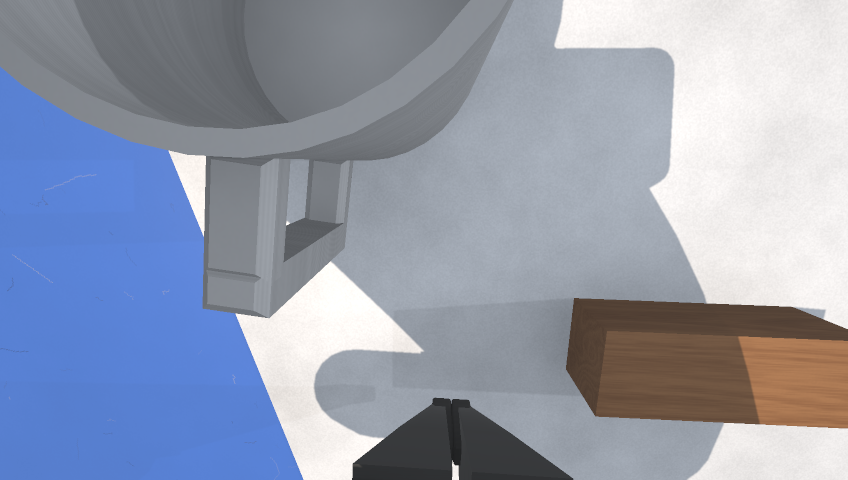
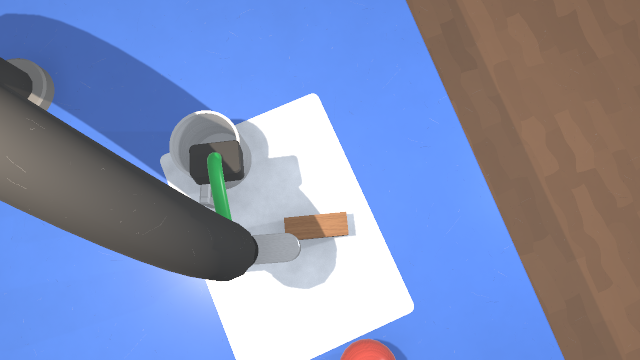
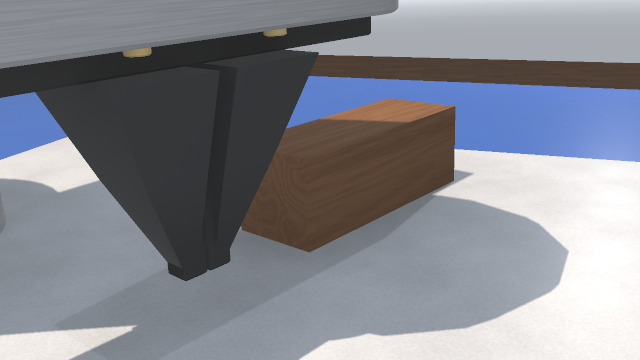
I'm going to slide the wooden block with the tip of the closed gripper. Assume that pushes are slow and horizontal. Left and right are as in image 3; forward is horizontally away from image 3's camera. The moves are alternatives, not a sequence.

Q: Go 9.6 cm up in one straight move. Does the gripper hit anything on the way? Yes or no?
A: No

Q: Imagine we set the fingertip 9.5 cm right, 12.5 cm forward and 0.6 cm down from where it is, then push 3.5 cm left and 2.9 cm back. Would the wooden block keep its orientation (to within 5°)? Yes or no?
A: Yes

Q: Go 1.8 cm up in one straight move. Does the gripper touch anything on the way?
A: No

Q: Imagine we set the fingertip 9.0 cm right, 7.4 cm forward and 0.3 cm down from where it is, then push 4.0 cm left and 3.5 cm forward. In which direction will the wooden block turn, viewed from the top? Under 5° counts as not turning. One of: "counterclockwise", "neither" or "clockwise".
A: counterclockwise

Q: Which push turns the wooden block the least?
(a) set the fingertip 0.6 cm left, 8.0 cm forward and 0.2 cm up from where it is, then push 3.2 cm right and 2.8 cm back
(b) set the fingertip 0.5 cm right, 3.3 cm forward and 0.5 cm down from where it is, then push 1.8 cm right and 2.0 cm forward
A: (b)

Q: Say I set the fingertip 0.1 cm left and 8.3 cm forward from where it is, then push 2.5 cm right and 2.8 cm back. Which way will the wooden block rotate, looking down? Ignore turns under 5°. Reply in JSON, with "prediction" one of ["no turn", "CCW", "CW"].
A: {"prediction": "CCW"}

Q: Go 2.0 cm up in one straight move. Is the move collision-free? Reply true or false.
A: true

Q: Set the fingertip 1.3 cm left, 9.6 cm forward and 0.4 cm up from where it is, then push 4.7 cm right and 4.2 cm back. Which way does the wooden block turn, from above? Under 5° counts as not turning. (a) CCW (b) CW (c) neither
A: a

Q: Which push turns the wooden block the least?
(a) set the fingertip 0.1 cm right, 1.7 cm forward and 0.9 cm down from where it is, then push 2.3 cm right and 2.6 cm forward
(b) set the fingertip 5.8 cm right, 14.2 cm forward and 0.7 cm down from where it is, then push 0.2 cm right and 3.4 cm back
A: (a)
